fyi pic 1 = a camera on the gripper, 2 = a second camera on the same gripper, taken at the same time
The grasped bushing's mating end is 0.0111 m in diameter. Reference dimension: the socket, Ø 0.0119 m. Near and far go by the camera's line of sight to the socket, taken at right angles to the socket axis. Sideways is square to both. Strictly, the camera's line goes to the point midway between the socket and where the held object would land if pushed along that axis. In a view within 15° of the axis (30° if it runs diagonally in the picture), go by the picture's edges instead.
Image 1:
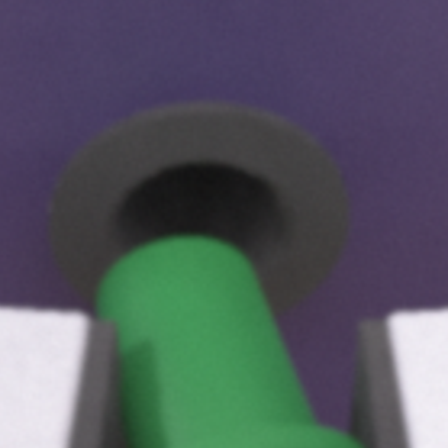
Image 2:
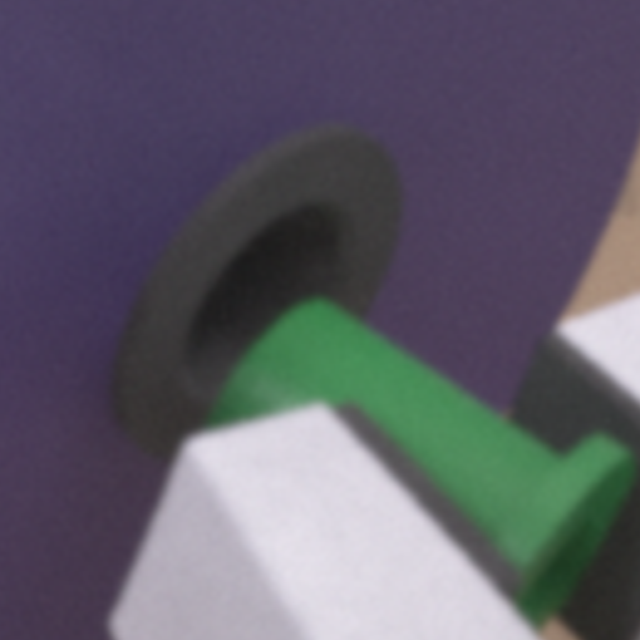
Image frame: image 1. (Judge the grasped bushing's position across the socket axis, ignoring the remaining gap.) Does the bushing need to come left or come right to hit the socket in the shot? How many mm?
Right, 2.1 mm
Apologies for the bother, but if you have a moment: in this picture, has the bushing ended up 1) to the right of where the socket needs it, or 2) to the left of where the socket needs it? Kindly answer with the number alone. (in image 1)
2
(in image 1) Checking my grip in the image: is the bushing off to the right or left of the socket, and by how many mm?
Left, 2.1 mm
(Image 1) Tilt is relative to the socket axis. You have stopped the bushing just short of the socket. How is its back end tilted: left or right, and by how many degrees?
Right, 8°
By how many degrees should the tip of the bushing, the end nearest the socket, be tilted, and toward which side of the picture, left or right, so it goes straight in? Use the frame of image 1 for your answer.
8° to the right
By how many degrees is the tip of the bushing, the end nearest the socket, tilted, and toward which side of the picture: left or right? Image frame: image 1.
8° to the left
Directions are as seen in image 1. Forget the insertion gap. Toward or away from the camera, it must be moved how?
Toward the camera
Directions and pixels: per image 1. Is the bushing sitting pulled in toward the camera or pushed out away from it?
Pushed out away from the camera, 2.7 mm.
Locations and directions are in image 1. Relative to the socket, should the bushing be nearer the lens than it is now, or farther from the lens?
Nearer
